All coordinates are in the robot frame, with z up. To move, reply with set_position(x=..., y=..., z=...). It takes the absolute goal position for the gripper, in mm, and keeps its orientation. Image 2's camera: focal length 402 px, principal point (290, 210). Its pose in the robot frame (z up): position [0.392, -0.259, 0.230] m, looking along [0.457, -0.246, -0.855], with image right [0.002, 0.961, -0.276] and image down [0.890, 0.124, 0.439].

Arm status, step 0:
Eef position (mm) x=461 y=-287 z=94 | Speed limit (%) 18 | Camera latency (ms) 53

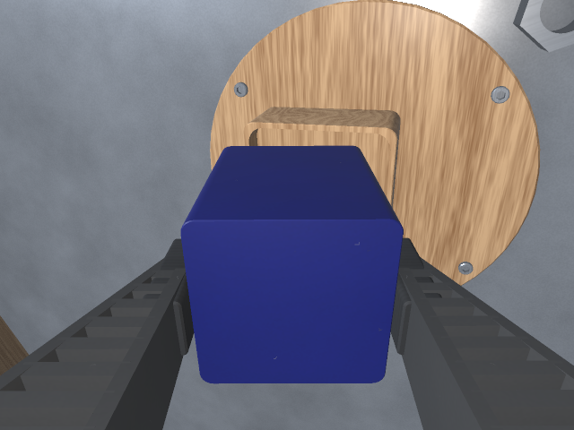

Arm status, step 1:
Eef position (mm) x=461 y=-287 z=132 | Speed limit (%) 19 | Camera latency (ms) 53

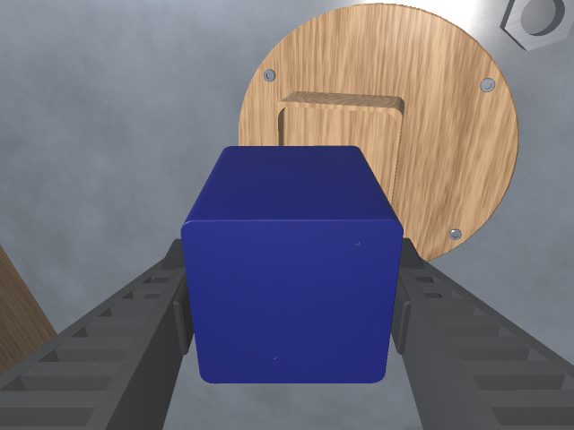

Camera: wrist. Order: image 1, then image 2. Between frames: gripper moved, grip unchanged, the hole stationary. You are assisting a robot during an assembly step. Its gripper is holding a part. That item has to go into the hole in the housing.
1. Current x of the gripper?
461 mm
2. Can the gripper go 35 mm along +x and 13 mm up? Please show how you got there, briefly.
Now at x=461 y=-287 z=132
Move by x=35 y=0 z=13
x: 461 + 35 = 496
y: -287 + 0 = -287
z: 132 + 13 = 145
Answer: set_position(x=496, y=-287, z=145)
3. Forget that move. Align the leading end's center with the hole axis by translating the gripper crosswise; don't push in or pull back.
set_position(x=462, y=-281, z=132)
